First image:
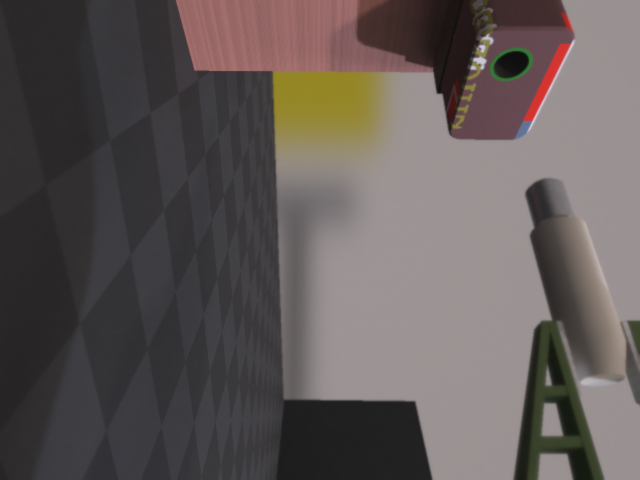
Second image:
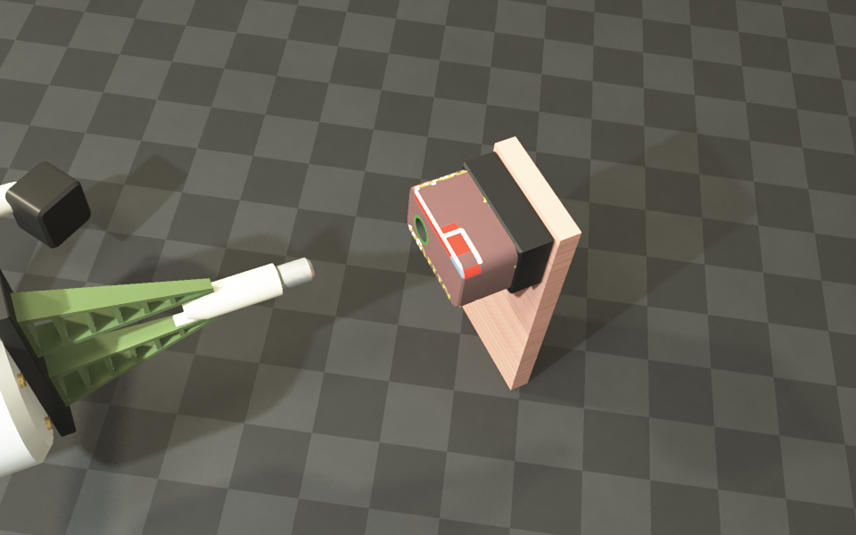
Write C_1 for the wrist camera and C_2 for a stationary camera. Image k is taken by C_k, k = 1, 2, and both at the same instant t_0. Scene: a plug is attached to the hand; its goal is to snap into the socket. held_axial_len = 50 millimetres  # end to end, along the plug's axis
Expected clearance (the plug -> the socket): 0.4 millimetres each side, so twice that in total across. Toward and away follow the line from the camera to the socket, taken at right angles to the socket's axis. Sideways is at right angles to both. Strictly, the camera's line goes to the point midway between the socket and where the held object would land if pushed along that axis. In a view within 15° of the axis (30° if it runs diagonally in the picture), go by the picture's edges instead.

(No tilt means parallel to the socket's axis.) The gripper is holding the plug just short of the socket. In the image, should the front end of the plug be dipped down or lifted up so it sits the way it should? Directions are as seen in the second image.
up
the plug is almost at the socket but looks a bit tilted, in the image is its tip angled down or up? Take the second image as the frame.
its tip is angled down.
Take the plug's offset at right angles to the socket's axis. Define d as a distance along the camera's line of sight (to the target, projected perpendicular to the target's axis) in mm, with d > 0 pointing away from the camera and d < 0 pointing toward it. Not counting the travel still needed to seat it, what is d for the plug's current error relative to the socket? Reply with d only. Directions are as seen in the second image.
0.8
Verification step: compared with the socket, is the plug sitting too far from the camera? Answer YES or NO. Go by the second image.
YES
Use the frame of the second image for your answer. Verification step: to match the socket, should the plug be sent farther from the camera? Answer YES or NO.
NO
